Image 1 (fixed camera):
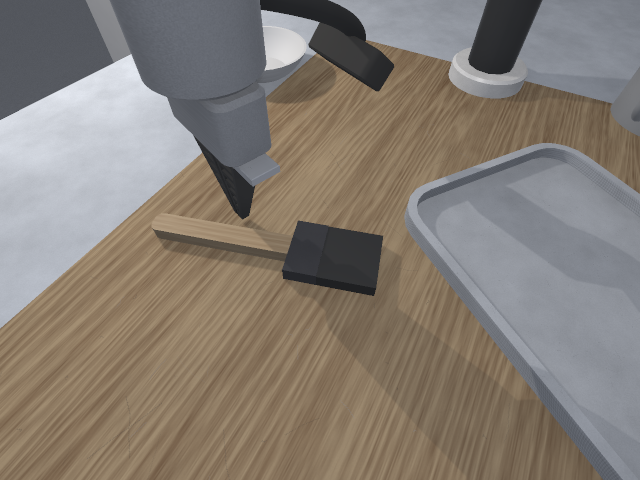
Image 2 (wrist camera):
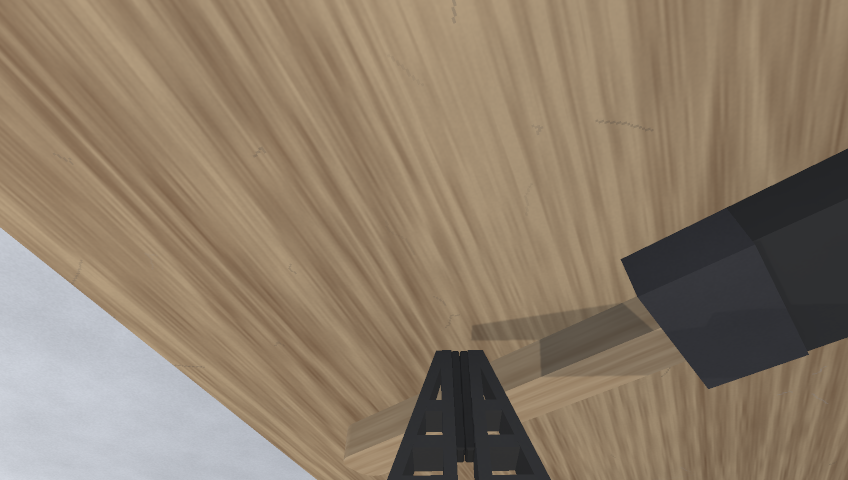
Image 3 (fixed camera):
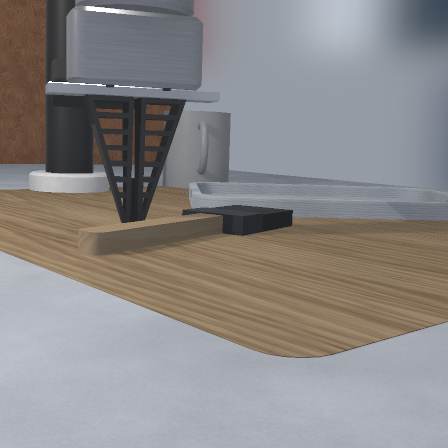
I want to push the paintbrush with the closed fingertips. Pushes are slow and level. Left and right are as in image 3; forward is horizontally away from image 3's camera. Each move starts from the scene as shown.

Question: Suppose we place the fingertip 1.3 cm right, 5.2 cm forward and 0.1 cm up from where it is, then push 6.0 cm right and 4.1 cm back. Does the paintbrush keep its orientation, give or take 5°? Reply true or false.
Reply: false

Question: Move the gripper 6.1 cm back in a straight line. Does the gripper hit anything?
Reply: Yes

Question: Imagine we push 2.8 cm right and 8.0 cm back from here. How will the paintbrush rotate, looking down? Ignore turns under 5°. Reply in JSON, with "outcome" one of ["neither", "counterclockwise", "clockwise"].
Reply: {"outcome": "counterclockwise"}

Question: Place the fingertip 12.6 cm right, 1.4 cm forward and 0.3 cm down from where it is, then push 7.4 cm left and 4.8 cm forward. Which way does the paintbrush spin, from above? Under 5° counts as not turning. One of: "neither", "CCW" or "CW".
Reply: CCW

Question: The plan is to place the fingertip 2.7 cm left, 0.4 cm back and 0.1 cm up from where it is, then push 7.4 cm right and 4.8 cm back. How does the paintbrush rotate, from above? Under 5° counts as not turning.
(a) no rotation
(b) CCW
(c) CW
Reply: b
